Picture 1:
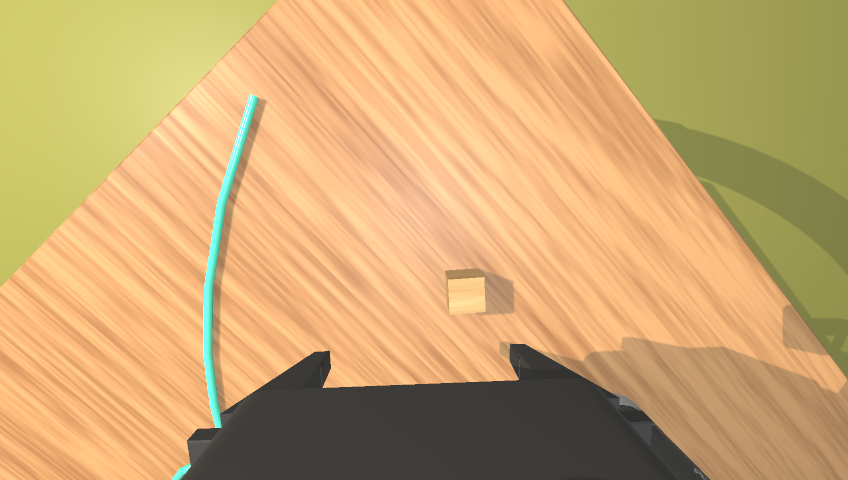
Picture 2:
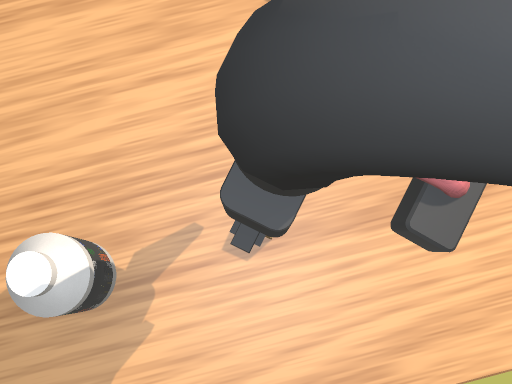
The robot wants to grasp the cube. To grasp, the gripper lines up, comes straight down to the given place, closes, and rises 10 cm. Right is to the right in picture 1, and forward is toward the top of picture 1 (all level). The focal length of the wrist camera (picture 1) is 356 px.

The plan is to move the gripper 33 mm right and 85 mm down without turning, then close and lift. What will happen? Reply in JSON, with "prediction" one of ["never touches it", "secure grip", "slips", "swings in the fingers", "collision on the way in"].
{"prediction": "secure grip"}

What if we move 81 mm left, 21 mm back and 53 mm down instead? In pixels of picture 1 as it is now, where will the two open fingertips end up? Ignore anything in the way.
(216, 350) and (351, 345)

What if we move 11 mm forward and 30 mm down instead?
(342, 312) and (495, 306)

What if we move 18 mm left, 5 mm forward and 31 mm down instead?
(308, 322) and (460, 316)

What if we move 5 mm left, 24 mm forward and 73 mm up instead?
(231, 418) and (572, 404)
